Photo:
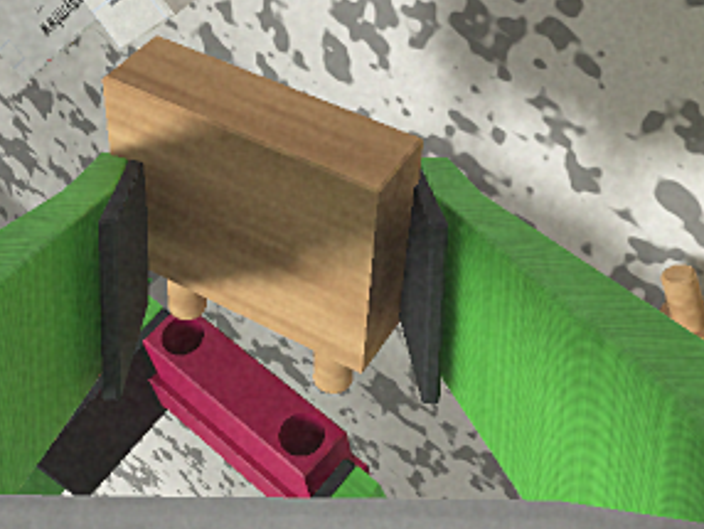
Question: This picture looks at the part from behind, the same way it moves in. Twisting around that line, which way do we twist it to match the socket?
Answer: Clockwise.
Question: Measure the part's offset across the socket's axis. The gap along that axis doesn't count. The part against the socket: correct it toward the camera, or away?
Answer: toward the camera
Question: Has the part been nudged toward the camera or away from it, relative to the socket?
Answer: Away from it
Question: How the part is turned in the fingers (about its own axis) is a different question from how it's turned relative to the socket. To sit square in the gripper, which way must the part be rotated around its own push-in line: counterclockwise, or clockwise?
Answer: It must be rotated counterclockwise, by 32 degrees.
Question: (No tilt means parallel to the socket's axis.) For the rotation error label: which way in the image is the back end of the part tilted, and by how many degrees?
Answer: Right, 12°
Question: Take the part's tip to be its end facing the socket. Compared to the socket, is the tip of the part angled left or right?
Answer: Left.
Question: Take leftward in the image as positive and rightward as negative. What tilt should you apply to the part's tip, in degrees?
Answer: -12°
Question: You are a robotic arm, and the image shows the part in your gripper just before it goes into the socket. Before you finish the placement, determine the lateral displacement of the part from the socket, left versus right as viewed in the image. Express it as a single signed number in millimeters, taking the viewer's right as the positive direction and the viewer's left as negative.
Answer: +5 mm
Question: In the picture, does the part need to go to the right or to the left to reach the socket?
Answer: It needs to go to the left.
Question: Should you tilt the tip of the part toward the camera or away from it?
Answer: away
